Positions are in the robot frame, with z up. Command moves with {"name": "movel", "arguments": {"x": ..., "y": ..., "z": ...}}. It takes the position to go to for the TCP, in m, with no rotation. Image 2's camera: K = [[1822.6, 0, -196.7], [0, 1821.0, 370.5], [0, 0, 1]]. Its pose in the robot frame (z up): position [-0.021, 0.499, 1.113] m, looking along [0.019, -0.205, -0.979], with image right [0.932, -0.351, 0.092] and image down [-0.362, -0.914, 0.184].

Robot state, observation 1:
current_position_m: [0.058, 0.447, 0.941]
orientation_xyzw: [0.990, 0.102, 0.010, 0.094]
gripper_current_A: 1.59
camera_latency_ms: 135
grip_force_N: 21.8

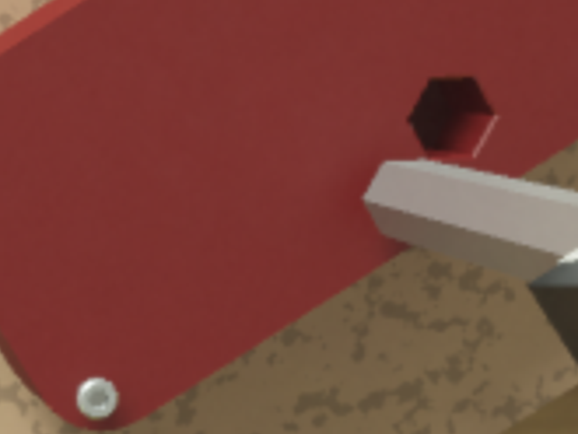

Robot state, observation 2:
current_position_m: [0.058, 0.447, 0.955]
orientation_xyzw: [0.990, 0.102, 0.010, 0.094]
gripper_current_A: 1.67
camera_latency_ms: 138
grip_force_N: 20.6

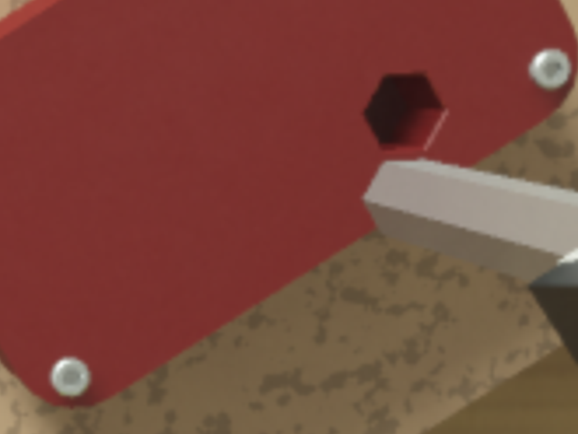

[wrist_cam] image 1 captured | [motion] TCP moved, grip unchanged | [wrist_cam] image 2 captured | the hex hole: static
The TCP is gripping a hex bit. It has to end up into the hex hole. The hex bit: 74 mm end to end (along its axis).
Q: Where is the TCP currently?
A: [0.058, 0.447, 0.955]
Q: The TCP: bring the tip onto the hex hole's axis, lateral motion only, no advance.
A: {"name": "movel", "arguments": {"x": 0.068, "y": 0.453, "z": 0.955}}
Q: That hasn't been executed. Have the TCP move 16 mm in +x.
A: {"name": "movel", "arguments": {"x": 0.074, "y": 0.447, "z": 0.955}}
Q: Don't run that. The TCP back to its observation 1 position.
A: {"name": "movel", "arguments": {"x": 0.058, "y": 0.447, "z": 0.941}}
